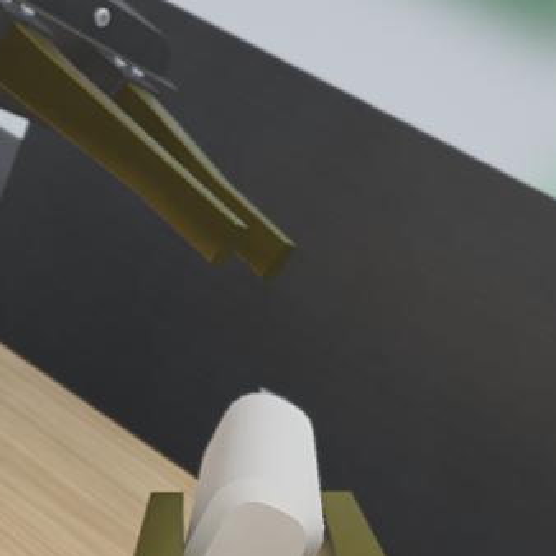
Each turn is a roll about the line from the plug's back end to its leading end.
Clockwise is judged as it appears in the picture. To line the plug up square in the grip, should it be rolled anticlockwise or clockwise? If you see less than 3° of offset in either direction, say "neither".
anticlockwise

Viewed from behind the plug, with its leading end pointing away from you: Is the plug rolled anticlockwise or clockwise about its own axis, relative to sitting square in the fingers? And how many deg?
clockwise, 25°

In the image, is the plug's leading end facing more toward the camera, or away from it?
away

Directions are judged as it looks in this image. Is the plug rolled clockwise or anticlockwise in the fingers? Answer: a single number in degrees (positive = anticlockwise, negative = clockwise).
-25
